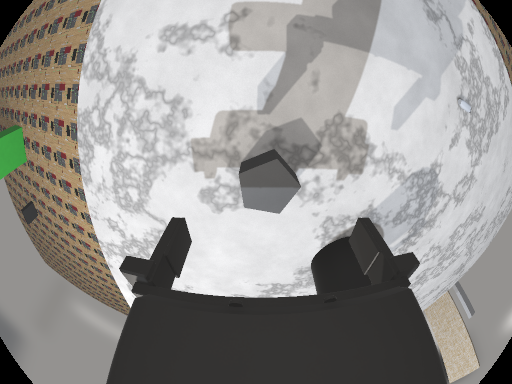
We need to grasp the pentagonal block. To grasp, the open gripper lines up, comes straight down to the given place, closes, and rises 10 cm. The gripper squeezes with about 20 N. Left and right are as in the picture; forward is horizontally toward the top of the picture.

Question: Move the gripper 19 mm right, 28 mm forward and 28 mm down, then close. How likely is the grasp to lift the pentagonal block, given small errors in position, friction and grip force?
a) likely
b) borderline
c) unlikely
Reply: c
